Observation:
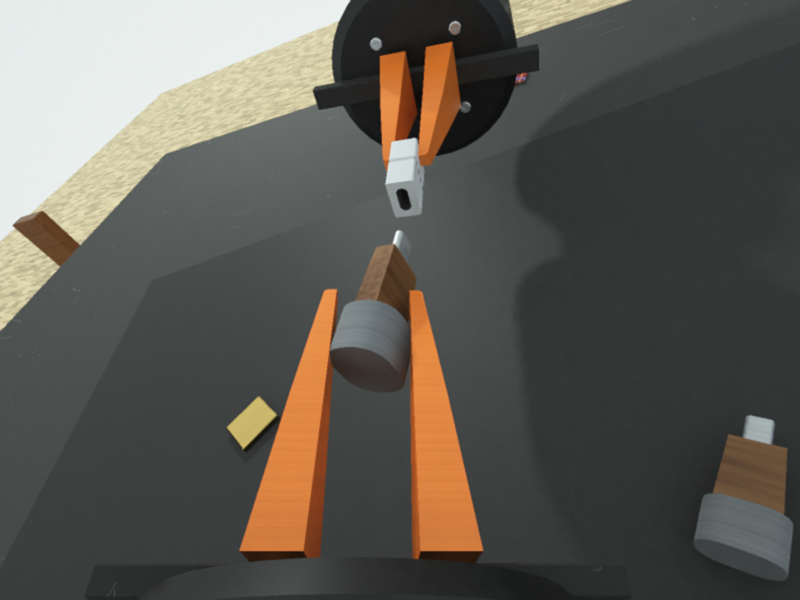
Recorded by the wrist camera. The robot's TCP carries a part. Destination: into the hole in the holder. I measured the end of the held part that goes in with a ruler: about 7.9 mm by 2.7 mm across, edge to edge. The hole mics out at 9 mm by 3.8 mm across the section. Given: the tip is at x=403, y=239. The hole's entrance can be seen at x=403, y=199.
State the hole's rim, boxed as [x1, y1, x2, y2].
[396, 188, 411, 210]

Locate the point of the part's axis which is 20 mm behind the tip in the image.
x=389, y=289

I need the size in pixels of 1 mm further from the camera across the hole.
2.4

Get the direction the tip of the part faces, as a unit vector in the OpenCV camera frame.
[0.21, -0.79, 0.58]

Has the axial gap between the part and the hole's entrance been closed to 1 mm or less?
No

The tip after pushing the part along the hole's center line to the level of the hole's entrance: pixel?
x=406, y=209

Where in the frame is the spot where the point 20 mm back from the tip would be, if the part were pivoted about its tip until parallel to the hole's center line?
x=398, y=288

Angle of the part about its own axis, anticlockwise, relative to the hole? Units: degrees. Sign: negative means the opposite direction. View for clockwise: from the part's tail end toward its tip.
13.3

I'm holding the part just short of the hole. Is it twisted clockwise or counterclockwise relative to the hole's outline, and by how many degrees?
Counterclockwise, 13.3 degrees.

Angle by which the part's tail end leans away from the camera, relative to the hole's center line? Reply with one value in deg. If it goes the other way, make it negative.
2.3

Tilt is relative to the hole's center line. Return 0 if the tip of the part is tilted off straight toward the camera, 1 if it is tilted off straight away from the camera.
0

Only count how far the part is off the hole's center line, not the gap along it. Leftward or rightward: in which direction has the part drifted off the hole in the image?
Rightward

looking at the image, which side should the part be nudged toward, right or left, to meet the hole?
left

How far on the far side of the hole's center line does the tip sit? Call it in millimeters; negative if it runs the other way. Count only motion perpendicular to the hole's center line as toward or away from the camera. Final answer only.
4.0

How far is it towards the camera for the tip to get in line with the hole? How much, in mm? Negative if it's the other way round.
4.0

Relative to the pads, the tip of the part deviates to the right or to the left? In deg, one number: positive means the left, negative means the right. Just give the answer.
-12.3

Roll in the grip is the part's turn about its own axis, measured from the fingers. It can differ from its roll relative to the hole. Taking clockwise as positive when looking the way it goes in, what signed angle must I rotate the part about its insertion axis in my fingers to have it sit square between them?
28.3°

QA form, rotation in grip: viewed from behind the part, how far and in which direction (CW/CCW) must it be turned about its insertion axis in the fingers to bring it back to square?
28.3° CW
